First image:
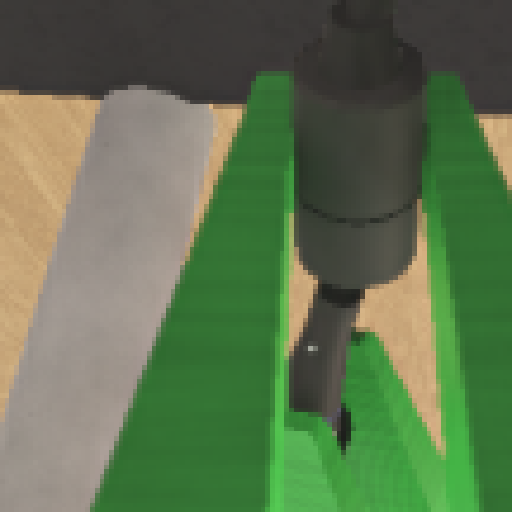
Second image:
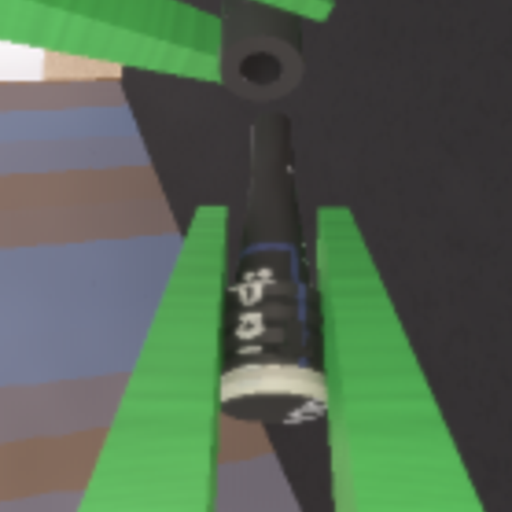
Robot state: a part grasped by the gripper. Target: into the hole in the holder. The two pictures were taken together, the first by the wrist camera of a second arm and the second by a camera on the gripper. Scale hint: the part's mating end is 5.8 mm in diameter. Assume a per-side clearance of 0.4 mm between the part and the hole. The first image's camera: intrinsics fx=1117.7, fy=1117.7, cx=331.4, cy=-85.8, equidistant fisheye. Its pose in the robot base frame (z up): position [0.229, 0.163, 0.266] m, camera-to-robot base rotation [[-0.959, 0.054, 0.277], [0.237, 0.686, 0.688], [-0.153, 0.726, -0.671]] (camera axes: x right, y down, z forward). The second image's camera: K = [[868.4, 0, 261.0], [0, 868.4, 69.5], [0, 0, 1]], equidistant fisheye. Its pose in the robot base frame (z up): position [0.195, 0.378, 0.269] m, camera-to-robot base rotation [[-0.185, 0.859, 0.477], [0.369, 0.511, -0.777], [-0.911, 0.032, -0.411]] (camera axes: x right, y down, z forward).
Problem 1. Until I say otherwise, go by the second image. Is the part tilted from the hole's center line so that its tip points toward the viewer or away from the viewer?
toward
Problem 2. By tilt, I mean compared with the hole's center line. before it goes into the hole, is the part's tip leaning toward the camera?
yes
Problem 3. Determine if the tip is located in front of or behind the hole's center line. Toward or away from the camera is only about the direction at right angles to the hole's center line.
behind
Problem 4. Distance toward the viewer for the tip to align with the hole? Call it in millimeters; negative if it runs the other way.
2.5
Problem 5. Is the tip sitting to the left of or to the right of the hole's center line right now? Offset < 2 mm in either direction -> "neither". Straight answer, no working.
neither
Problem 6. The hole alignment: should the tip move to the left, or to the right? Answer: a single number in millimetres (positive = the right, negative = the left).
-1.5
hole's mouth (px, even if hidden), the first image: [356, 245]
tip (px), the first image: [340, 289]
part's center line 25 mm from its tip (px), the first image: [305, 402]
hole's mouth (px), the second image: [261, 69]
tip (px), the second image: [272, 122]
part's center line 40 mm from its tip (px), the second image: [272, 373]
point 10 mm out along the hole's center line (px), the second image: [262, 111]
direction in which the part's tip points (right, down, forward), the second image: [0.00, -0.77, 0.63]
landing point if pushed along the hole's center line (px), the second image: [271, 81]
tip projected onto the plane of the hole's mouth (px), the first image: [341, 230]
